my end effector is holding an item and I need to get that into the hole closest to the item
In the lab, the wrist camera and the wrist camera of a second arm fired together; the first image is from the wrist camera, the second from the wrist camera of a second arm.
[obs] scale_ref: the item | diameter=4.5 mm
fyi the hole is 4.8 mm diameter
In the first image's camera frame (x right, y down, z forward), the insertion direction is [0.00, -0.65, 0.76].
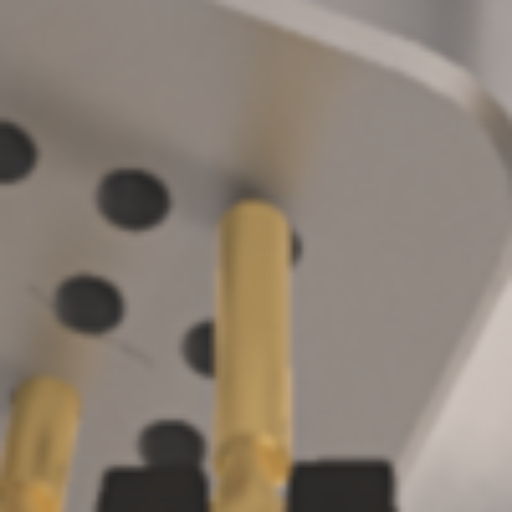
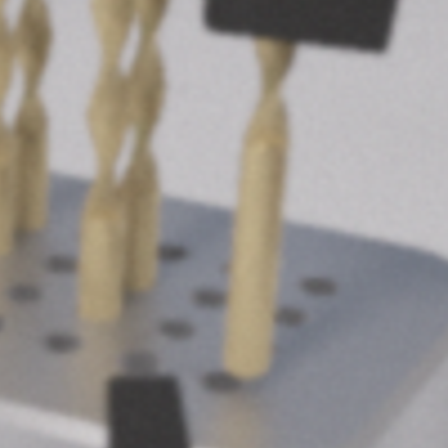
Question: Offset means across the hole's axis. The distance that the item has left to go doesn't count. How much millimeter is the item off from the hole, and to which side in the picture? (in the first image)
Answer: 0.8 mm to the left
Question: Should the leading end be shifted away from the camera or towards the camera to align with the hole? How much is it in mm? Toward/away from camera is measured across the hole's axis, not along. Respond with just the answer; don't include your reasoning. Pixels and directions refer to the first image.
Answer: 2.2 mm away
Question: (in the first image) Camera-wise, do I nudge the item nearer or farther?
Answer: farther
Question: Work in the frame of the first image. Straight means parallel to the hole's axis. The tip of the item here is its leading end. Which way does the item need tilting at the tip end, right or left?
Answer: Right
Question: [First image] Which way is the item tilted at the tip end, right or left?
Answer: Left
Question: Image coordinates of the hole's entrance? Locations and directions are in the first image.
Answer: x=263, y=246
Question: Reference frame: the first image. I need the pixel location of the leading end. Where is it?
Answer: x=253, y=228
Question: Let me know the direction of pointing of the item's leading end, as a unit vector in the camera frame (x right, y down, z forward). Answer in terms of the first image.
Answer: [-0.07, -0.64, 0.76]
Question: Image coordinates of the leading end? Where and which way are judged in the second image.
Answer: x=245, y=368
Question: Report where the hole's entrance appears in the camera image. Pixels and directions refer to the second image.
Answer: x=220, y=382
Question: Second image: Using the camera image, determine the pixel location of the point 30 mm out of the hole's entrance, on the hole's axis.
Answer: x=243, y=91
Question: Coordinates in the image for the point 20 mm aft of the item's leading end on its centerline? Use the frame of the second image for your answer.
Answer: x=262, y=184
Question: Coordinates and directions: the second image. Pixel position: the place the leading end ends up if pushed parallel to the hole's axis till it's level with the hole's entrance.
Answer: x=244, y=381
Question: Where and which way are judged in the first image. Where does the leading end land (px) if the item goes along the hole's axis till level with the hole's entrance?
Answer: x=254, y=216
